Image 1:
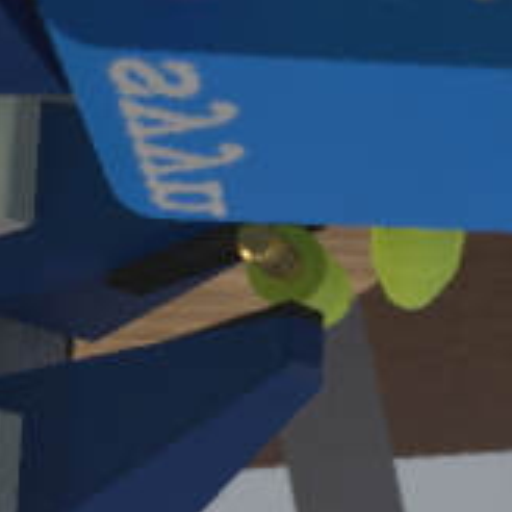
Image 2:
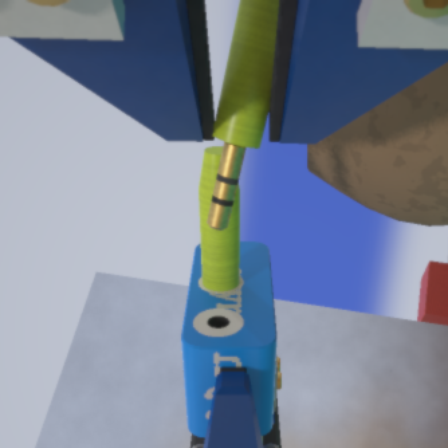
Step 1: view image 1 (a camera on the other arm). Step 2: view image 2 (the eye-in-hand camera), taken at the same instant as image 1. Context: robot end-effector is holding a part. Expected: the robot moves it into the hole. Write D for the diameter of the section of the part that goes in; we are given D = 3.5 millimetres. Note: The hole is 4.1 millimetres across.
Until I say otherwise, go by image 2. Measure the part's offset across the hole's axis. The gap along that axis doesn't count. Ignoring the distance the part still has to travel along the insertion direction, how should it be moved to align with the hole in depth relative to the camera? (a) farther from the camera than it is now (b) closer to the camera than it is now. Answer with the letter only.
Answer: b
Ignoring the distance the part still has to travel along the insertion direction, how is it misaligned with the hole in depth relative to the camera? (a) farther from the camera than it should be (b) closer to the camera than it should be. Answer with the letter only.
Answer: a
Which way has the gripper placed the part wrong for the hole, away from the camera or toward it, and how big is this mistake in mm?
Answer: Away from the camera, 1.2 mm.
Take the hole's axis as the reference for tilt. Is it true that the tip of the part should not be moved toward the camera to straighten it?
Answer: Yes
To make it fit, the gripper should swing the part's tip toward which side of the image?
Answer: Right
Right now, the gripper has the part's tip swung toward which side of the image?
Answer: Left
